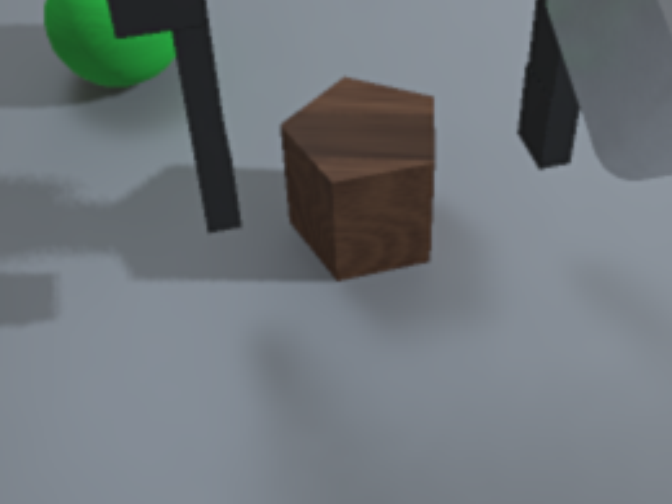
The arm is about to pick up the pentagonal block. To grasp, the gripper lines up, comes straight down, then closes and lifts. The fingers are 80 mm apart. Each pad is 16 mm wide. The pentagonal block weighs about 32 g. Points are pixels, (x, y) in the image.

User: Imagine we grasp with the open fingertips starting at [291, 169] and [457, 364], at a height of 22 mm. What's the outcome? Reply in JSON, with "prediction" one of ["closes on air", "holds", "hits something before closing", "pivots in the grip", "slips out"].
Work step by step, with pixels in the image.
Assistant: Way in: a finger hits the pentagonal block at [311, 115].
Answer: {"prediction": "hits something before closing"}
